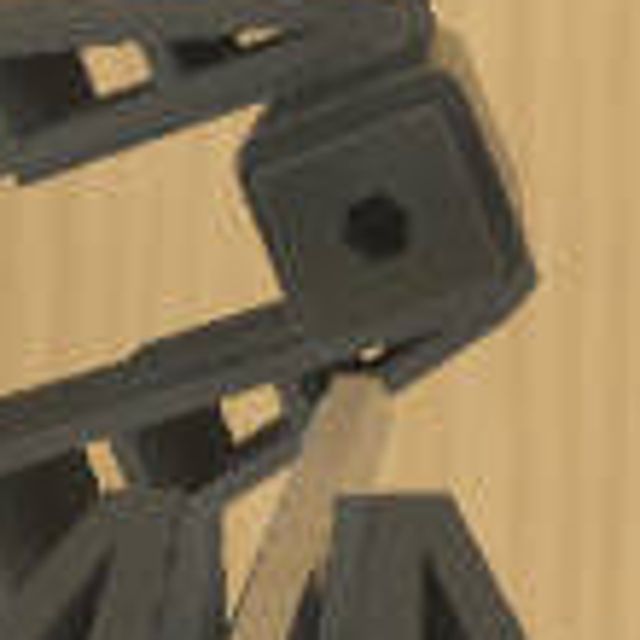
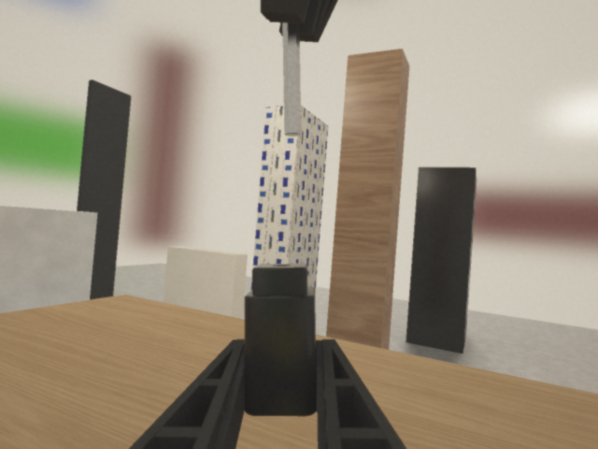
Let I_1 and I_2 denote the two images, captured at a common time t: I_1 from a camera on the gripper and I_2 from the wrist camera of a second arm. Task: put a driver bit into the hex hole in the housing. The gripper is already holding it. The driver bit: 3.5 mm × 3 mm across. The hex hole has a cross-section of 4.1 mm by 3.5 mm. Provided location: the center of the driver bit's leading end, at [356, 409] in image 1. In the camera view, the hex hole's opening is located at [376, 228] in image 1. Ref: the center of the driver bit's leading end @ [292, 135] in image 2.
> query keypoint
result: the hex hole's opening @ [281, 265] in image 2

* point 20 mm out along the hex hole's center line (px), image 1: [360, 310]
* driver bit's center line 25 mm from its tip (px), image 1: [281, 622]
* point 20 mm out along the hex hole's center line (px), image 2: [280, 168]
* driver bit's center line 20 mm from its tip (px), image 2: [291, 37]
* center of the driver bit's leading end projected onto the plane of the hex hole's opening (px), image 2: [294, 265]
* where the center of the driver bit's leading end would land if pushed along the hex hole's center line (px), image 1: [379, 279]

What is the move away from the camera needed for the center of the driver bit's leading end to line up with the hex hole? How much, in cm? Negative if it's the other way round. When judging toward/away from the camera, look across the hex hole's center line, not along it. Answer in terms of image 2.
0.11

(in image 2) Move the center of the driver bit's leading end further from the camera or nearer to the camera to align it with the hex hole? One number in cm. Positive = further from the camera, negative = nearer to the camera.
0.11

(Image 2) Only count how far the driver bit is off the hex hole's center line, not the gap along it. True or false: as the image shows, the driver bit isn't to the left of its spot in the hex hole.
True

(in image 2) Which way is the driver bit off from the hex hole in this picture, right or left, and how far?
Right, 2.6 mm

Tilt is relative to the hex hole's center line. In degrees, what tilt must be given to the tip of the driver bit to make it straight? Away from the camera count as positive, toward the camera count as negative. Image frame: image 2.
-3°

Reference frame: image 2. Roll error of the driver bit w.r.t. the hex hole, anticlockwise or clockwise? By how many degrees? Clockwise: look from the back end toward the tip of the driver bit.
clockwise, 21°
